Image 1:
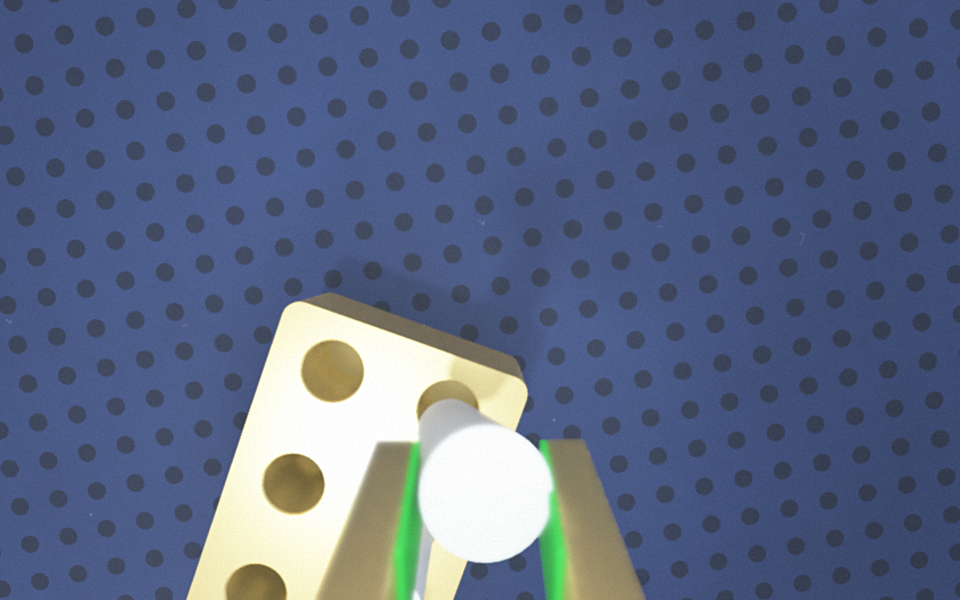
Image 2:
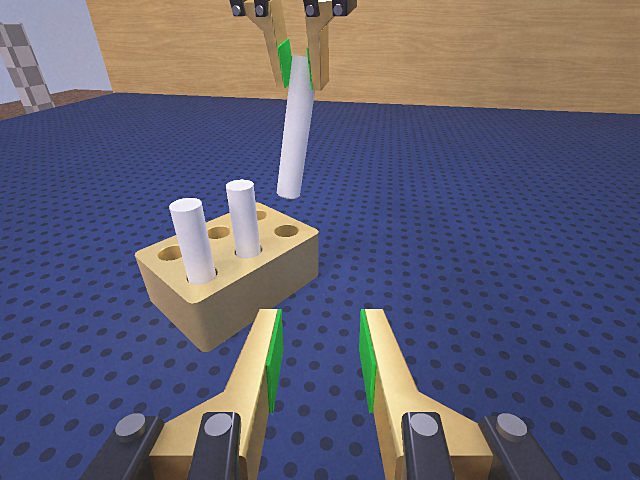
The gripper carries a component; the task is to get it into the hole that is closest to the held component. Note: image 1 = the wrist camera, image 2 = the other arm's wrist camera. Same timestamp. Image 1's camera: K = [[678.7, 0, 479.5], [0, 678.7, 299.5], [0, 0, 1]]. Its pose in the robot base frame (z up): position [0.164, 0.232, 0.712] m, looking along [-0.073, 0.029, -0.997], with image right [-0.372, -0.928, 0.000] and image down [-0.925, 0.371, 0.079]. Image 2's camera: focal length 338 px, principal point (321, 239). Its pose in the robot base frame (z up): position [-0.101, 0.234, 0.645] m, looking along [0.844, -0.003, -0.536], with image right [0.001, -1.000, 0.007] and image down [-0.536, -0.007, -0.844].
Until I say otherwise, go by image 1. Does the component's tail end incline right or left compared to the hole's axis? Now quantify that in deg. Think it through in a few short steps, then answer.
Leading end at (449, 431)
50 mm back along its center line: (464, 455)
If it were straight, that would be at (437, 506)
The difference has a component of 26.1 px right
At about 5.44 px/mm, that's 26.1 / 5.44 = 4.8 mm
Its tail end leans asin(4.8 / 50) = 6° that way, so its leading end points left
Answer: Right, 6°

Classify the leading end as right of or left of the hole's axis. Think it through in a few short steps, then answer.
Leading end at (449, 431), hole at (447, 411)
Gap along the axis ≈ 28.9 mm
Pushed straight in, it lands at (454, 405)
Its miss has a component of 6.3 px right
Scale that way ≈ 3.34 px/mm
Offset = 6.3 / 3.34 = 1.9 mm
Answer: Right

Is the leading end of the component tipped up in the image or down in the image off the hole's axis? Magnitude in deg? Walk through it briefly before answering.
Leading end at (449, 431)
50 mm back along its center line: (464, 455)
If it were straight, that would be at (437, 506)
The difference has a component of 48.3 px up in the image
At about 5.31 px/mm, that's 48.3 / 5.31 = 9.1 mm
Its tail end leans asin(9.1 / 50) = 10° that way, so its leading end points down in the image
Answer: Down, 10°

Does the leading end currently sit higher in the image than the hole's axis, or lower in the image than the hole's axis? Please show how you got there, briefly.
Leading end at (449, 431), hole at (447, 411)
Gap along the axis ≈ 28.9 mm
Pushed straight in, it lands at (454, 405)
Its miss has a component of 6.4 px up in the image
Scale that way ≈ 3.29 px/mm
Offset = 6.4 / 3.29 = 1.9 mm
Answer: Higher
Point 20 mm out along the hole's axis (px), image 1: (444, 429)
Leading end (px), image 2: (288, 195)
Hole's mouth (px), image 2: (286, 230)
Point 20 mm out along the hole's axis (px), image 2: (285, 206)
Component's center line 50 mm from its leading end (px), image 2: (297, 123)
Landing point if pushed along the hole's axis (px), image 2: (289, 229)

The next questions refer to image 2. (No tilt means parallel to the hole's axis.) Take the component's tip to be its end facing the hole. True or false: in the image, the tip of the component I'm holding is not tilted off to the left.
False

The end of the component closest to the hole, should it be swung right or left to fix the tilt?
It should be swung right.
